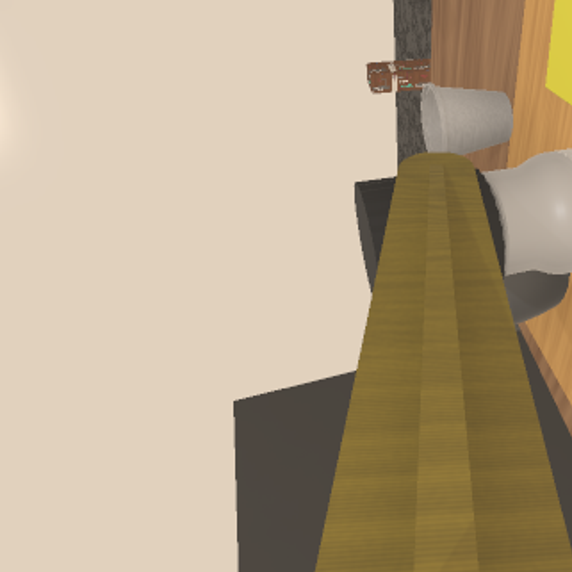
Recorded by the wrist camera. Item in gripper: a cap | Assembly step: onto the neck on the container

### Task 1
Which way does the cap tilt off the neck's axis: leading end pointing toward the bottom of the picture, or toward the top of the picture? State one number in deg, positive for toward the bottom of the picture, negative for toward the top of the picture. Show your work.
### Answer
Leading end at [479, 231]
20 mm back along its center line: [405, 245]
If it were straight, that would be at [405, 245]
The difference has a component of 0.0 px toward the bottom of the picture
At about 3.98 px/mm, that's 0.0 / 3.98 = 0.0 mm
Its back end leans asin(0.0 / 20) = 0° that way
So: 0
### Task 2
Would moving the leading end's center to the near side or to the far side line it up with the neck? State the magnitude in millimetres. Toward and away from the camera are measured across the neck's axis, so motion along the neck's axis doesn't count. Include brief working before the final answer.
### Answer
Leading end at [479, 231], neck at [486, 225]
Gap along the axis ≈ 2.6 mm
Pushed straight on, it lands at [489, 230]
Its miss has a component of 2.2 px to the near side
Scale that way ≈ 1.21 px/mm
Offset = 2.2 / 1.21 = 1.8 mm
So: far side, 1.8 mm
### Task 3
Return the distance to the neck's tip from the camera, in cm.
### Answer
13.4 cm
